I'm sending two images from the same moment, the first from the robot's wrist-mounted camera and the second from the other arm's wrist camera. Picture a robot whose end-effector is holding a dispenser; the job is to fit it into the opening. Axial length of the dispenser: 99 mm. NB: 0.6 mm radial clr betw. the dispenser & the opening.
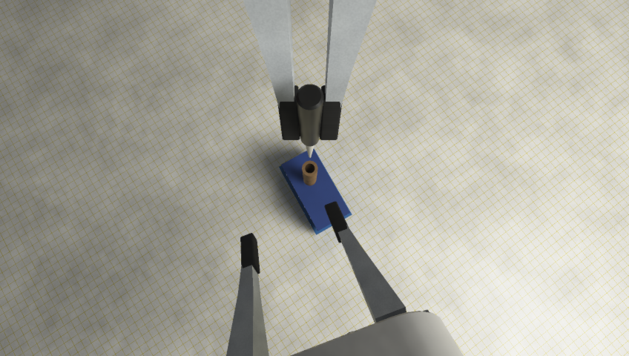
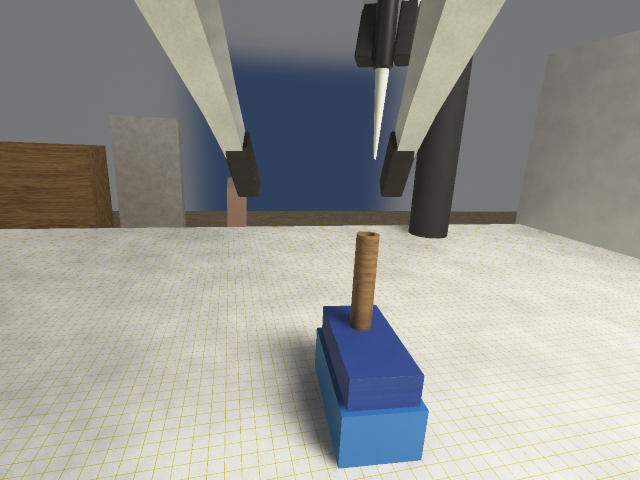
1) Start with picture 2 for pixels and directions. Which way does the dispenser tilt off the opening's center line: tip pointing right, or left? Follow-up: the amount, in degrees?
0.0 degrees
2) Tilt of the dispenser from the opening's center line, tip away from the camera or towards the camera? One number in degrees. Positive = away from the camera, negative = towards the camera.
0.0
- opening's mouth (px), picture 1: [309, 168]
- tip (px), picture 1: [309, 156]
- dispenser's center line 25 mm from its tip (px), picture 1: [309, 147]
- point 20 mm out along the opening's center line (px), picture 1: [309, 163]
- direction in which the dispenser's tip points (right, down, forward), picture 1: [0.00, 0.17, 0.99]
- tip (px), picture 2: [374, 159]
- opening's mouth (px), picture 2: [368, 234]
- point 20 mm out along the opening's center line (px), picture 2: [371, 200]
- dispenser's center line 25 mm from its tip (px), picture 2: [378, 111]
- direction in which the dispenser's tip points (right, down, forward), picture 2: [-0.05, 0.96, 0.26]
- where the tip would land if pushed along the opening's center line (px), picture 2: [368, 234]
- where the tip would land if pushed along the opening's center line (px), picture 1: [309, 168]
